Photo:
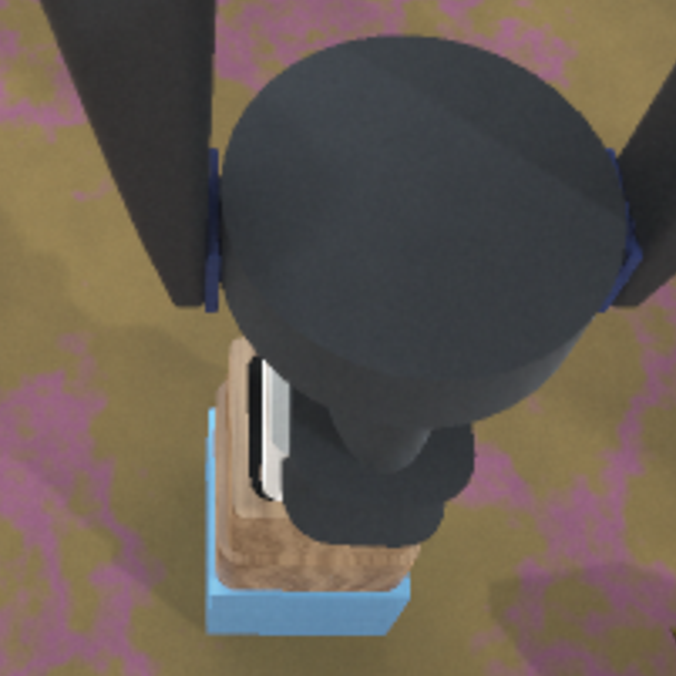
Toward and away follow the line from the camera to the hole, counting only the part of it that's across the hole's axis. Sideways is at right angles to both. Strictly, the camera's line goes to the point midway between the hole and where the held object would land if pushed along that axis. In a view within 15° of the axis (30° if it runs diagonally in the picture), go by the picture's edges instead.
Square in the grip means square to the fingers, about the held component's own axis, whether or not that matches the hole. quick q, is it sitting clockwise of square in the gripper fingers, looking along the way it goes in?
yes
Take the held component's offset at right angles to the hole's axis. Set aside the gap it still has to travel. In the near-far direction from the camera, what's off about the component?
It's too near the camera.
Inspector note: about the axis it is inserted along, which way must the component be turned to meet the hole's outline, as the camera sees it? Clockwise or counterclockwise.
counterclockwise
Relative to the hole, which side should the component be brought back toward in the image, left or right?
Left
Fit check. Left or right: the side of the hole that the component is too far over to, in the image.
Right
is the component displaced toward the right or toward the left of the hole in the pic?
toward the right
